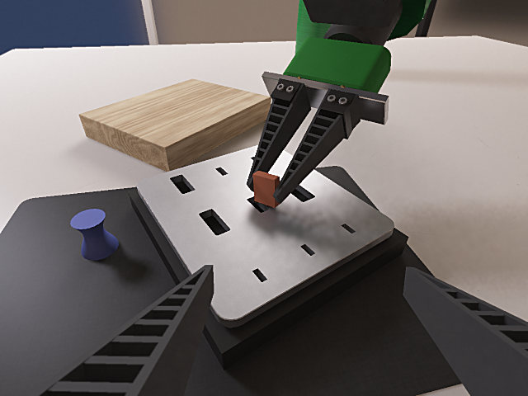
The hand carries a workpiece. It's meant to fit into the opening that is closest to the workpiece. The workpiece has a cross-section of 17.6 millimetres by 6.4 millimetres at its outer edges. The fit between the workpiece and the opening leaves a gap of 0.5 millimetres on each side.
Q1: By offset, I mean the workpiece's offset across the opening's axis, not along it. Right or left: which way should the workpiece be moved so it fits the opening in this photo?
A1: left
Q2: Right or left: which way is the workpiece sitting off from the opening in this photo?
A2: right
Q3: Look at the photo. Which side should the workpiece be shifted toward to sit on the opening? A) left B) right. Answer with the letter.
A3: A
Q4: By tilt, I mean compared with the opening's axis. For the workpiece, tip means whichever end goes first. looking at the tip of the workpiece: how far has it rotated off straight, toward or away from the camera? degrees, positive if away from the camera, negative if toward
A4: -6°
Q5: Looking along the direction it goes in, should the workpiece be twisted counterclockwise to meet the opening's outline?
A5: No.
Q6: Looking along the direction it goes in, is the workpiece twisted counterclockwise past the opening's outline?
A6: Yes.
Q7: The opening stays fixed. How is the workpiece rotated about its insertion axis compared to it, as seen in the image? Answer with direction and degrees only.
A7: counterclockwise 20 degrees
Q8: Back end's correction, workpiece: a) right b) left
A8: a
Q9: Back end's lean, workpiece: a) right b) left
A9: b
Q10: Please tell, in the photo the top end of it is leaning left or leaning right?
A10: left
